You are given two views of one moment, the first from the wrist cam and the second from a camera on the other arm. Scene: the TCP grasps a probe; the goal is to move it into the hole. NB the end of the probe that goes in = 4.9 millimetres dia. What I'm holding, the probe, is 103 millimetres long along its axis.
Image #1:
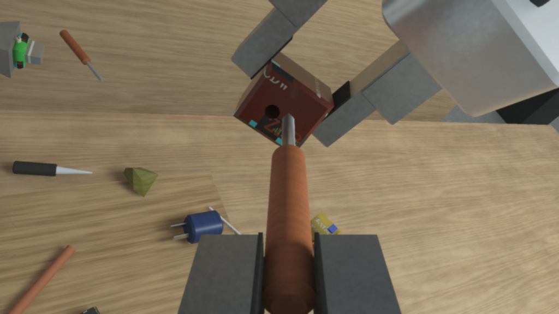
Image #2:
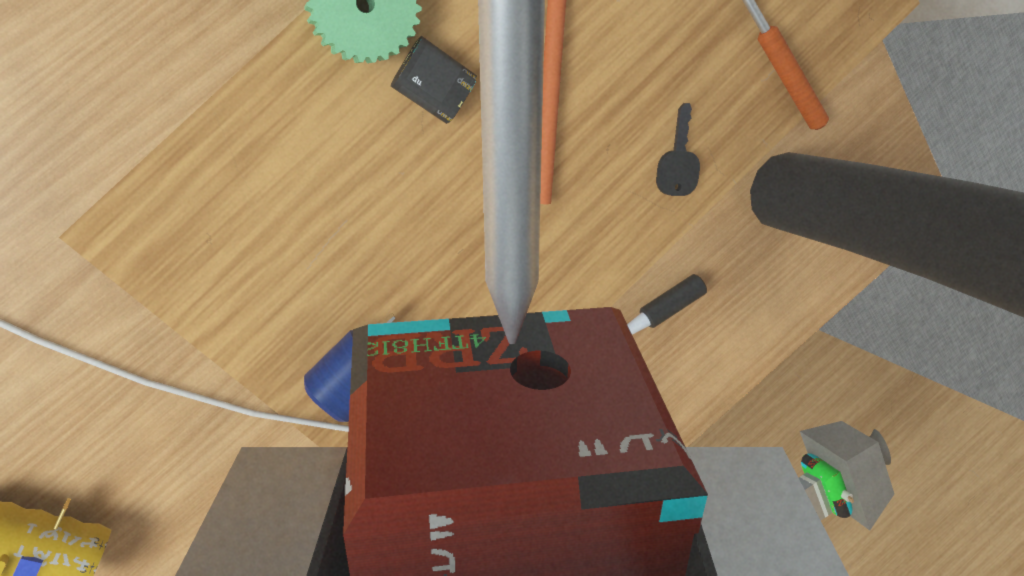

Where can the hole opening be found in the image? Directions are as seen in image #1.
[272, 111]
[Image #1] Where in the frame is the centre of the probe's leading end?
[288, 113]
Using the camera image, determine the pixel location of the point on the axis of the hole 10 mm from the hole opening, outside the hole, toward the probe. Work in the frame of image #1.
[270, 120]
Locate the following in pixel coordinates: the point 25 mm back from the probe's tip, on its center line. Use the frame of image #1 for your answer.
[288, 138]
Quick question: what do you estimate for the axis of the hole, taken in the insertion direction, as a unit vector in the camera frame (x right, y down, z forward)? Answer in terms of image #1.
[0.05, -0.46, 0.89]
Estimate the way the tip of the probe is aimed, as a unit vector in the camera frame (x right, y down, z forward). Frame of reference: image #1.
[0.02, -0.46, 0.89]
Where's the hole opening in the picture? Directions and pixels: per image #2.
[540, 369]
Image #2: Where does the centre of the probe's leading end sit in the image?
[512, 341]
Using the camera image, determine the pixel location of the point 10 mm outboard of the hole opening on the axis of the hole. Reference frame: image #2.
[544, 295]
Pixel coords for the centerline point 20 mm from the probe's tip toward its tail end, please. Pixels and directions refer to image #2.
[511, 150]
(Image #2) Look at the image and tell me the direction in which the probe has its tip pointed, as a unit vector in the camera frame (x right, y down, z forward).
[0.00, 0.82, 0.57]
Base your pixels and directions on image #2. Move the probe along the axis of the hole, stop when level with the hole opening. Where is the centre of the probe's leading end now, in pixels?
[510, 413]
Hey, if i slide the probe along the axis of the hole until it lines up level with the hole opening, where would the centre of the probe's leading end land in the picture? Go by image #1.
[288, 106]
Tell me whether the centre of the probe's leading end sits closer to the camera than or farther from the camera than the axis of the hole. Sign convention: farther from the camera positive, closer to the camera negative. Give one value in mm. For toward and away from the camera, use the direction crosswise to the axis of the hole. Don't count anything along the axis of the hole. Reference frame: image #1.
-4
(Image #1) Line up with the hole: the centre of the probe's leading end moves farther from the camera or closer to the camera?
Farther
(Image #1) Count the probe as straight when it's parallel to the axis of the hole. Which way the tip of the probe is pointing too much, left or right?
It points too much to the left.
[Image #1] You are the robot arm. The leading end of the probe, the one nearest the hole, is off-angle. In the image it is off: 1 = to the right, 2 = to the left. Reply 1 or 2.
2
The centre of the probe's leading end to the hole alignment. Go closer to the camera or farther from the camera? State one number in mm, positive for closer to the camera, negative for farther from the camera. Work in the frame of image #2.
-7
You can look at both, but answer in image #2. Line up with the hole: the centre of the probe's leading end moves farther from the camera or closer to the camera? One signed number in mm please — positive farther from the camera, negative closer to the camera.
7
